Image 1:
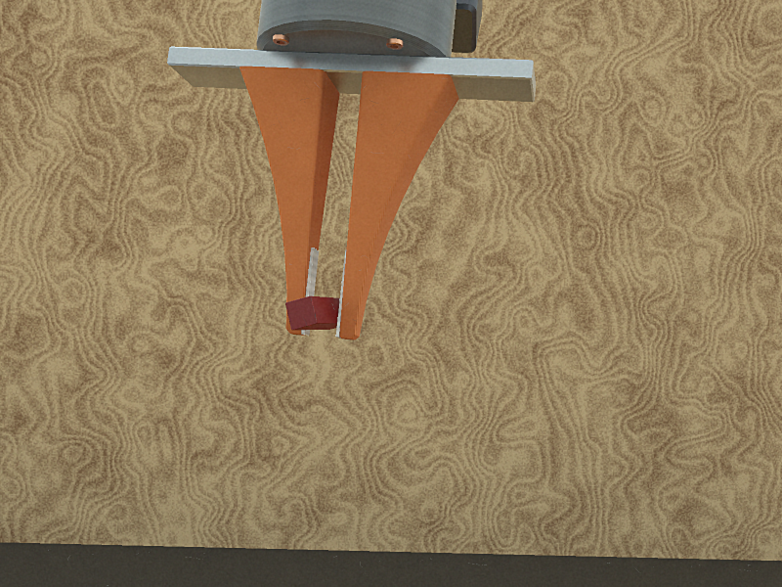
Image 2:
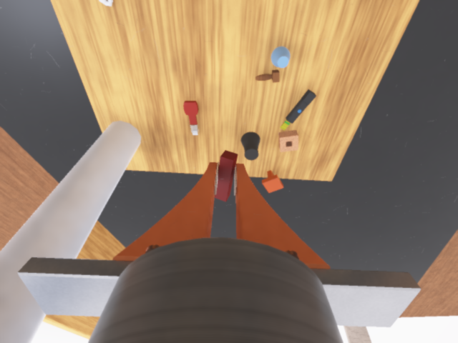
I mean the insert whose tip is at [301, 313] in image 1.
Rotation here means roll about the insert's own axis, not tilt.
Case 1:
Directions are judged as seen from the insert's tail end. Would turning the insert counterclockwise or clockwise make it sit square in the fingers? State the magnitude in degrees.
counterclockwise, 19°
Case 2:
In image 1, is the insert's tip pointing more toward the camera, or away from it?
toward
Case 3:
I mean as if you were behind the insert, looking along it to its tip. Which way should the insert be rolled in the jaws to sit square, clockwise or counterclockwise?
counterclockwise
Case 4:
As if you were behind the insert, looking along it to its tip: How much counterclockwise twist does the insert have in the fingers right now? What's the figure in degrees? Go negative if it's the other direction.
-19
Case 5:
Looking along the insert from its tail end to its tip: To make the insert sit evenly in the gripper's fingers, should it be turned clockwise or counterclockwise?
counterclockwise
